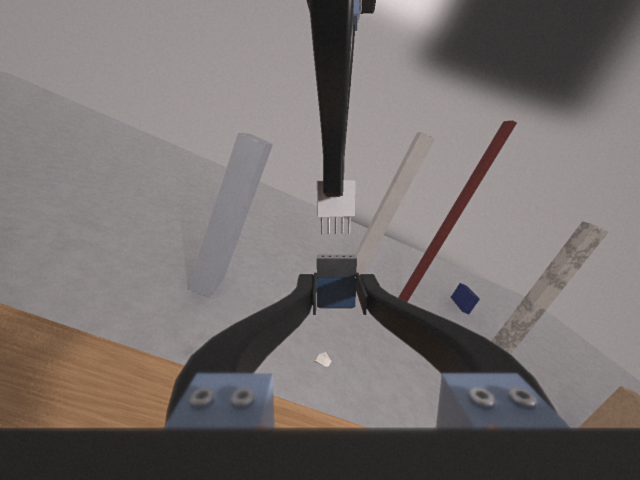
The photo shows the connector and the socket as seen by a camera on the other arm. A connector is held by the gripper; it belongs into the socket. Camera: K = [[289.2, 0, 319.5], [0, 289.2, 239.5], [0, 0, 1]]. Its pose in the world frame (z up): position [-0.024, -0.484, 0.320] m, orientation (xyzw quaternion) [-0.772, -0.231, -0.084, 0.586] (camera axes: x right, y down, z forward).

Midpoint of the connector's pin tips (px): [335, 233]
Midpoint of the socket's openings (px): [336, 256]
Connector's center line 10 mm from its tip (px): [335, 214]
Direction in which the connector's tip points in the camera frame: [0.01, 0.96, 0.28]
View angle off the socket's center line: 73°
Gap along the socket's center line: 10 mm
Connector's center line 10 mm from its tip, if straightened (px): [336, 214]
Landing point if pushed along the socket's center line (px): [335, 253]
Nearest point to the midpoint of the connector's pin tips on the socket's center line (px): [336, 236]
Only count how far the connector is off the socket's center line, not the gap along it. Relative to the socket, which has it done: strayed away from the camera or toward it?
away
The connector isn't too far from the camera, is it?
Yes, it is.
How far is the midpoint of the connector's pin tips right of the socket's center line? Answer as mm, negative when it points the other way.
-1
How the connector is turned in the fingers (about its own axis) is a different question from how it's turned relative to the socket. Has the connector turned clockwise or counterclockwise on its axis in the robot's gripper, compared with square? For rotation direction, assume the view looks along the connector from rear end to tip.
Counterclockwise
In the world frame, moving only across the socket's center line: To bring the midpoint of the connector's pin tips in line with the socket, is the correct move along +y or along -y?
-y
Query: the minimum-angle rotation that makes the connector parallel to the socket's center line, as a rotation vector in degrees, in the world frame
[-2, 0, -1]
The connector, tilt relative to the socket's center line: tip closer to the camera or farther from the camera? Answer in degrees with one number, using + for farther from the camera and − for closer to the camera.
2
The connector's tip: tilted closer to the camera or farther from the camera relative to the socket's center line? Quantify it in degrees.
2° farther
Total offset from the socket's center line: 6 mm
